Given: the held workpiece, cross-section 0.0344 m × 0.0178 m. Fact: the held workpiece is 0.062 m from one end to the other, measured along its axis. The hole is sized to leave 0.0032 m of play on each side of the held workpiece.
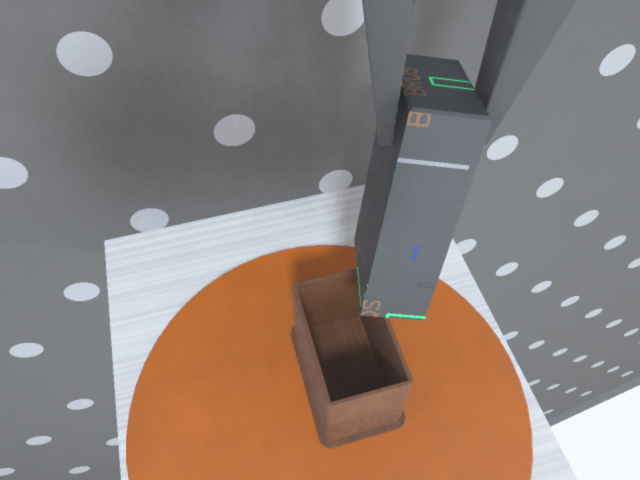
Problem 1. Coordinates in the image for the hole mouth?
(349, 330)

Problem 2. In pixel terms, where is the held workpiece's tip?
(386, 278)

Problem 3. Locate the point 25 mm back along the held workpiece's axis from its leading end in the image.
(403, 210)

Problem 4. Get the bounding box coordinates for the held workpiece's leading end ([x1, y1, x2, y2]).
[356, 241, 420, 320]

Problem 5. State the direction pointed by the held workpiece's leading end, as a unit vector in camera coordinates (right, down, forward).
[-0.12, 0.78, 0.61]

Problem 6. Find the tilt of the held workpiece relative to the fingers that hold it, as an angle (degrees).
18

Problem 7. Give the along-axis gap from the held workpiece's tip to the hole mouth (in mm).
16.5

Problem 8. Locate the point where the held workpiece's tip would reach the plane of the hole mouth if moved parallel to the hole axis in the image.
(381, 304)

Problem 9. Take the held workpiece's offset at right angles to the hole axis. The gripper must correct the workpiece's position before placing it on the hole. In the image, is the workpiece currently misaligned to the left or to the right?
To the right

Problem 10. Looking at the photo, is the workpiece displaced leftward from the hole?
No

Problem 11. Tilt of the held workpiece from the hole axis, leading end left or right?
Left

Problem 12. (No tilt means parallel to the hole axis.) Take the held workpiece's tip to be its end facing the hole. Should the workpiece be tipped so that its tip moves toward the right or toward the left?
Its tip should move toward the right.

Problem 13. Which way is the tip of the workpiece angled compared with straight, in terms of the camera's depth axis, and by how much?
Toward the camera, 18°

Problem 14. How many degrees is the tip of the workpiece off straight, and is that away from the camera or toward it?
18°, toward the camera

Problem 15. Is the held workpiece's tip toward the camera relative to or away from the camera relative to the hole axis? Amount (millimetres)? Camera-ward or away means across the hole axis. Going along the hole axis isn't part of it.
11.0 mm away

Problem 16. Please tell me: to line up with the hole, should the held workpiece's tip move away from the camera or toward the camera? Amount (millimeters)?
11.0 mm toward

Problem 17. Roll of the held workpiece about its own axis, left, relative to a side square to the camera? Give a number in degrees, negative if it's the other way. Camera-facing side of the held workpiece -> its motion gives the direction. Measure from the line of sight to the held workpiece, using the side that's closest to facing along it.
-15

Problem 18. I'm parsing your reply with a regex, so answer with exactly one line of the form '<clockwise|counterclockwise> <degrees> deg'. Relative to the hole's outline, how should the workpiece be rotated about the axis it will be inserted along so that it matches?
counterclockwise 17 deg

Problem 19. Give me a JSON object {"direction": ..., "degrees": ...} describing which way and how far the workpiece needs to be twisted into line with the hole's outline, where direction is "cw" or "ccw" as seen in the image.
{"direction": "ccw", "degrees": 17}
